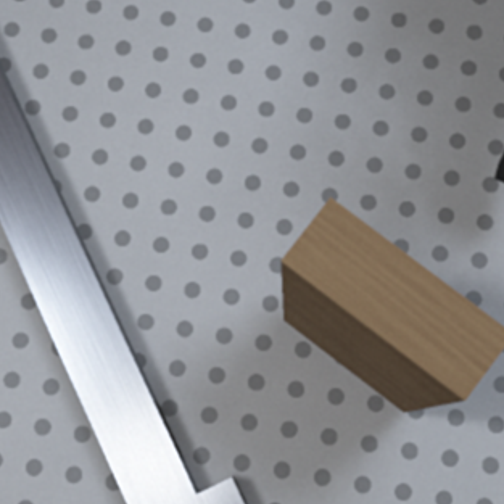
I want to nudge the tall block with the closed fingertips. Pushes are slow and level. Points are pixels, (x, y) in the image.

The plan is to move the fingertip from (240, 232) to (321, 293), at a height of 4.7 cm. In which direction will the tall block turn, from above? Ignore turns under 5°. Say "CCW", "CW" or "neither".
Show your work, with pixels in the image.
In the image, it goes mostly right.
The center of mass is at (374, 325). Projected to the push's height, it's at (370, 331).
The push's line passes through the center of mass.
Pushing right, through the center of mass, slides it with almost no turn.
Answer: neither
